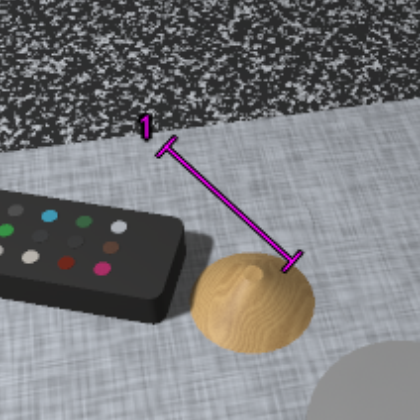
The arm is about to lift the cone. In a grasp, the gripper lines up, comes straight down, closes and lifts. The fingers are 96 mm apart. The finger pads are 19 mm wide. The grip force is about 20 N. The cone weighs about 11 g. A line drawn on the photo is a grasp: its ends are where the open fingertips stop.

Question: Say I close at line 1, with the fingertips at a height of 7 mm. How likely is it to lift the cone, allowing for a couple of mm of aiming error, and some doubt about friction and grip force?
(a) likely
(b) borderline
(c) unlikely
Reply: c
